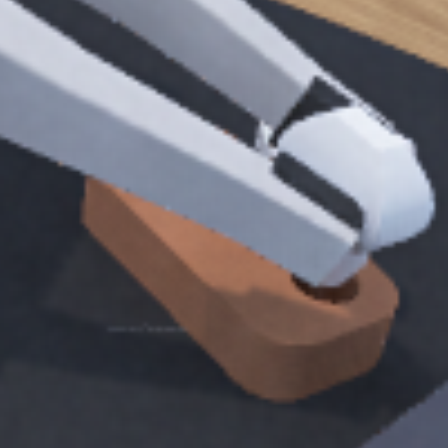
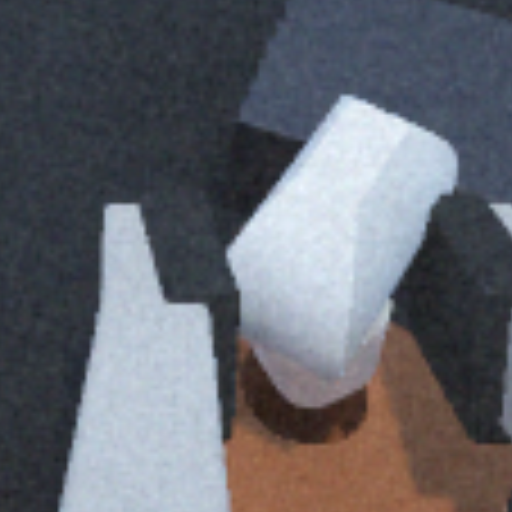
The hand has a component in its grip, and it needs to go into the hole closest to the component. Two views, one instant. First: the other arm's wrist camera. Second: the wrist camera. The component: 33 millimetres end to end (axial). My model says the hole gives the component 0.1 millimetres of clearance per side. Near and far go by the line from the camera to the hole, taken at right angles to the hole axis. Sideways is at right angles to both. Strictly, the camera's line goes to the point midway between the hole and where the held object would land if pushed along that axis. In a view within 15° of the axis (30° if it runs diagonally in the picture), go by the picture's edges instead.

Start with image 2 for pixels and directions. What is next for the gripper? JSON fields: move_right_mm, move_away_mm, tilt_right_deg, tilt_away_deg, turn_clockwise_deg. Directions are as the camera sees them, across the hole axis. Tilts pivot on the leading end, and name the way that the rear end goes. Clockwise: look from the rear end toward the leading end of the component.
{"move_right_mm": -0.1, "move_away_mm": 0.0, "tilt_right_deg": 0, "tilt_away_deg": 0, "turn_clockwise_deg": 0}
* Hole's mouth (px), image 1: [325, 279]
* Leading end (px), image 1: [326, 274]
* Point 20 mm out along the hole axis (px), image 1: [349, 194]
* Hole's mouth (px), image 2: [303, 386]
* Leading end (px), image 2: [305, 380]
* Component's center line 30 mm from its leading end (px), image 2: [349, 176]
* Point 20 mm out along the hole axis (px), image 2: [331, 257]
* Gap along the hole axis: 1.1 mm
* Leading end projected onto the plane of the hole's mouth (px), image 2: [304, 387]
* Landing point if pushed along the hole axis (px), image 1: [325, 279]
